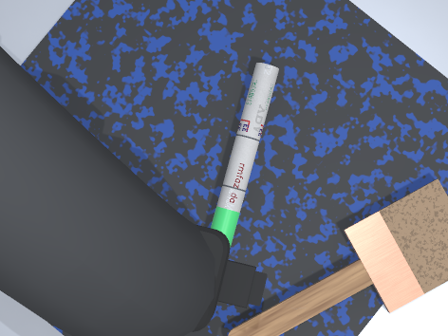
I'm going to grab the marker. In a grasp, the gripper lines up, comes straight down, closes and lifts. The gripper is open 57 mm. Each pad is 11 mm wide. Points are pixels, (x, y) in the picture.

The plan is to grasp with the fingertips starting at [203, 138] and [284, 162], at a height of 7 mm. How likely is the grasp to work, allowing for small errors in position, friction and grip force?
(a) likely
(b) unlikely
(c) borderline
a
